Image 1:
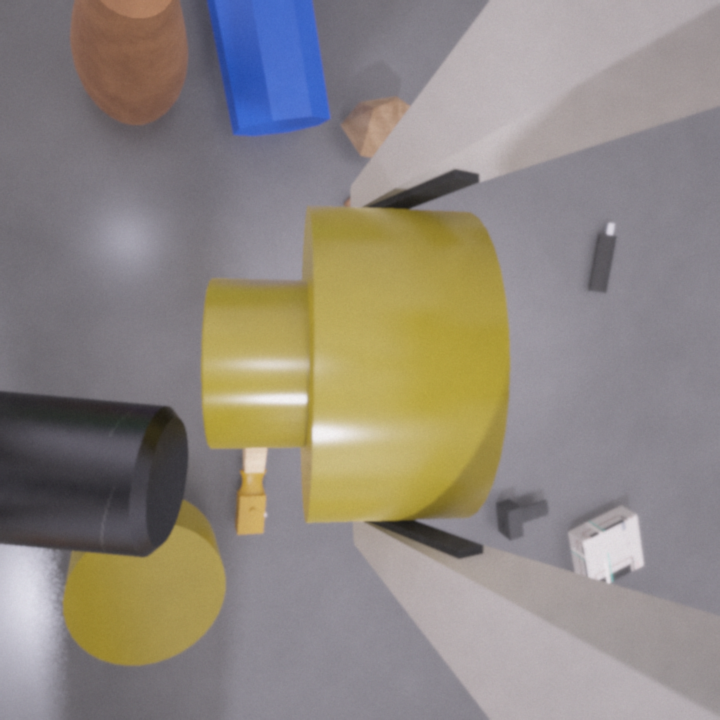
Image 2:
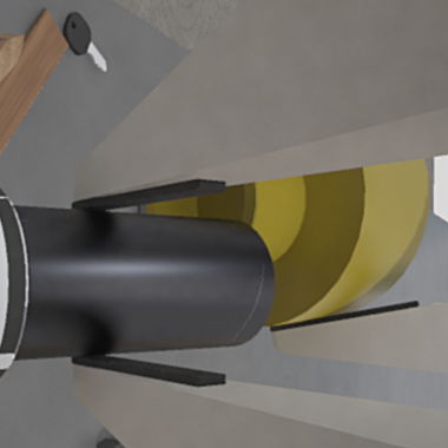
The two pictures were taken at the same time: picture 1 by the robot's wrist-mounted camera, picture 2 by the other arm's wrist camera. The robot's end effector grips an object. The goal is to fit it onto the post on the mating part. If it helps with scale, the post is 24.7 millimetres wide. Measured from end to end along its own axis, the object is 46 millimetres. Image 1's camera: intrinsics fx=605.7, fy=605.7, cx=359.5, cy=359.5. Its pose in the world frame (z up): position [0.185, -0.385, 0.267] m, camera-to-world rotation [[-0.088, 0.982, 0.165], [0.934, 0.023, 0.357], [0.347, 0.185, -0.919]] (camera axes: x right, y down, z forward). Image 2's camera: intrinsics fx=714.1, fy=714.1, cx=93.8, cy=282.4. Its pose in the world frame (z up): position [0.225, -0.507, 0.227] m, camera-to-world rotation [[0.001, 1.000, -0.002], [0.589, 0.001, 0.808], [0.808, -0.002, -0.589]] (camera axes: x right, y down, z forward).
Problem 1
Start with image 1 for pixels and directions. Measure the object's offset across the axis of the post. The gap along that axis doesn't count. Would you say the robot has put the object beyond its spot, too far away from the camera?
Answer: Yes
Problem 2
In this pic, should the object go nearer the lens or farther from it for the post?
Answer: Nearer
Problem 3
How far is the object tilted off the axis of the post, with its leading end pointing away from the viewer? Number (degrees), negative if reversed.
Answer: -7.3
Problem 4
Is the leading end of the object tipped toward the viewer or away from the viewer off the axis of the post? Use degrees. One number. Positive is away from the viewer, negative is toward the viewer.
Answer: -7.3
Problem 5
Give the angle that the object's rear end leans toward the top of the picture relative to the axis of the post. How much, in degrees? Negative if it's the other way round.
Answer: 5.6
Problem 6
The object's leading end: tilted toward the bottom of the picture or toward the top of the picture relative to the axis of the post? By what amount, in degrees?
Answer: down, 5.6 degrees
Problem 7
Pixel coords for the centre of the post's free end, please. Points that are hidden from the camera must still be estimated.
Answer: (169, 480)
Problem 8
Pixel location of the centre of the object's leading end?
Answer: (211, 363)
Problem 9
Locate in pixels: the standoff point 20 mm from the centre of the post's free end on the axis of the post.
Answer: (288, 491)
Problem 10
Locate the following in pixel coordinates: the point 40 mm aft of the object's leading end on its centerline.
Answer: (423, 364)
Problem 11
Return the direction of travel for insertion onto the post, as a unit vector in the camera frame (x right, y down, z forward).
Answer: [-1.00, -0.09, 0.01]
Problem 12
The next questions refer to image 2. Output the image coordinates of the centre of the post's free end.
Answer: (234, 282)
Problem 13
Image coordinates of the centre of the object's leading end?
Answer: (196, 200)
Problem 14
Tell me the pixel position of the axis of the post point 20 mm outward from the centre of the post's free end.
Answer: (304, 282)
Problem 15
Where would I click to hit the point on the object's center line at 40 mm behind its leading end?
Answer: (302, 203)
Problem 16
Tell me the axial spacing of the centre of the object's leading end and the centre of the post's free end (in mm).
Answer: 2.6 mm
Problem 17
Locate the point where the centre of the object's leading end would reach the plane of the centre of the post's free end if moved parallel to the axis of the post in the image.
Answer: (187, 199)
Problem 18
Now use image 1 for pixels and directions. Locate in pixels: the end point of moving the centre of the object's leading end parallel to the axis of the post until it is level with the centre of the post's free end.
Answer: (197, 361)
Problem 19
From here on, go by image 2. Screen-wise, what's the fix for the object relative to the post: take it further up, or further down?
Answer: Take it further down on the screen.
